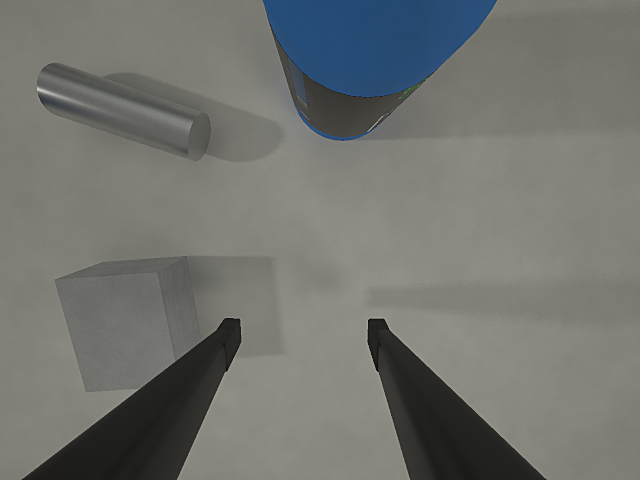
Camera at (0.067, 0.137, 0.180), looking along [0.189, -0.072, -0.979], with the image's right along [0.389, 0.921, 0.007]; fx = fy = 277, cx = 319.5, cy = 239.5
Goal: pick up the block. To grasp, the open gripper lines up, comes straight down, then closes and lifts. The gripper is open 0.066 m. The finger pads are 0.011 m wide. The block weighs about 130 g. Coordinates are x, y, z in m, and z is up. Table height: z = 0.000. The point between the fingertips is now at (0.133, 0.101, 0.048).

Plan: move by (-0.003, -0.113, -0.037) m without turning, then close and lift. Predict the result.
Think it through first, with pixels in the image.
Open fingertips: (103, 357) and (200, 357)
Their height above the table: 0.011 m
Way in: clear.
The fingers overlap it by 0.024 m from their tips.
Width at the pads: 0.056 m
Once gripped, the pads press on it head-on.
Weight: about 130 g
Center of mass: (139, 320), 0.033 m horizontally from the middle of where it's gripped
The pads can hold that.
Answer: It's held firmly, and lifts cleanly.
